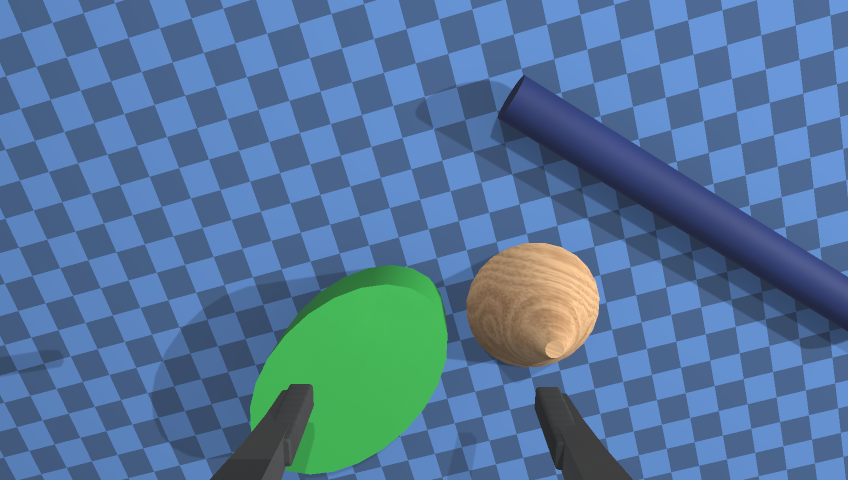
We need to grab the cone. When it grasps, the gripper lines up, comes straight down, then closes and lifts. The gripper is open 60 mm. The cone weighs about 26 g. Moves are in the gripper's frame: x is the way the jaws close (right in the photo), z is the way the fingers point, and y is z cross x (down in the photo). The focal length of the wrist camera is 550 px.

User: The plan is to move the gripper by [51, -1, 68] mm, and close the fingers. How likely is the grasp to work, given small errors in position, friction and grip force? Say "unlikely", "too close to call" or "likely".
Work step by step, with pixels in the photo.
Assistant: Open fingertips: [477, 304] and [631, 306]
Their height above the table: 26 mm
Way in: clear.
The fingers overlap it by 9 mm from their tips.
They meet a corner or a slope.
That's too steep for friction to hold.
Answer: unlikely

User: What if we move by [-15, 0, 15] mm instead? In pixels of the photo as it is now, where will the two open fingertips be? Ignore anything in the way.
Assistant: [272, 369] and [474, 371]

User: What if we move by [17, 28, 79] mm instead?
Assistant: [394, 358] and [535, 360]

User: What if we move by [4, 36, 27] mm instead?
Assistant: [345, 451] and [524, 454]

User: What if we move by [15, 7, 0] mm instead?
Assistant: [371, 419] and [589, 422]

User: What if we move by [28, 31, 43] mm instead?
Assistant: [417, 411] and [583, 413]

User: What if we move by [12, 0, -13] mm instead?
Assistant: [352, 424] and [594, 427]
